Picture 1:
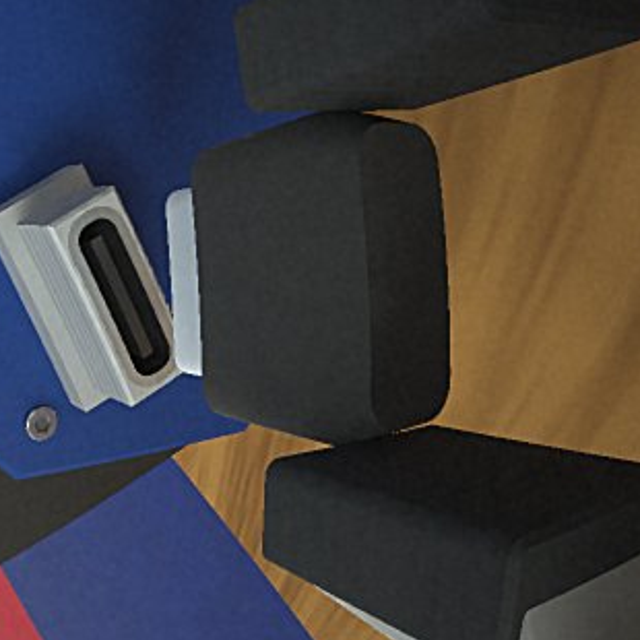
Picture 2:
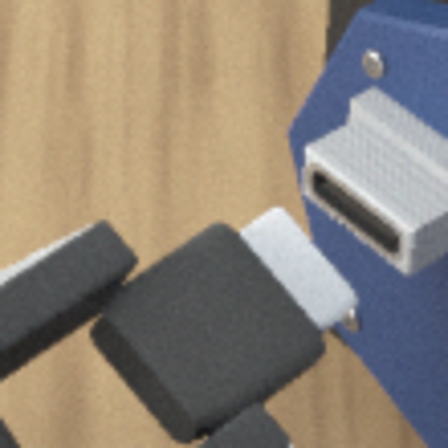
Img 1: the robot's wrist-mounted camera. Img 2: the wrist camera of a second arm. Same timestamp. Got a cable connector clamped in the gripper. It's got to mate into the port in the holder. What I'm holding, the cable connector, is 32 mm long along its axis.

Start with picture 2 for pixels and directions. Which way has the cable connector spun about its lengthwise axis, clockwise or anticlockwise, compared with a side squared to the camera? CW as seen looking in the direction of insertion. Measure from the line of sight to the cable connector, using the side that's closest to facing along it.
anticlockwise
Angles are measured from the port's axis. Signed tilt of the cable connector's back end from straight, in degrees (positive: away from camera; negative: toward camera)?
-4°
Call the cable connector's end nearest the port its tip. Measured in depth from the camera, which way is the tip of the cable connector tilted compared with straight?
Away from the camera
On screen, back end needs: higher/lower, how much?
Higher, 4°
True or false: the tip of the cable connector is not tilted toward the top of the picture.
False
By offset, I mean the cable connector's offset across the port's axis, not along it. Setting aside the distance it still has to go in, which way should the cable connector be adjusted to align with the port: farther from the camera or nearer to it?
Nearer
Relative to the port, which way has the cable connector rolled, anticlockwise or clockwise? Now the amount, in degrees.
clockwise, 26 deg
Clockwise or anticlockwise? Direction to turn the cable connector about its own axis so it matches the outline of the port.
anticlockwise
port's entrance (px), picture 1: (126, 298)
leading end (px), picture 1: (190, 281)
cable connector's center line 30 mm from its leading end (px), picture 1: (387, 275)
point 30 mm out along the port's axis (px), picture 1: (301, 336)
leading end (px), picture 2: (314, 258)
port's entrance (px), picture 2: (355, 212)
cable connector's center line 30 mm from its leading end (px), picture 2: (155, 371)
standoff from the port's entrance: 7 mm
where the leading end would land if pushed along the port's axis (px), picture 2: (354, 235)
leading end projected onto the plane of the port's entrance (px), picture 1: (154, 275)
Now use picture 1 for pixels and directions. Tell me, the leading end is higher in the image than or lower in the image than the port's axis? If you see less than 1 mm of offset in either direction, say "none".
higher
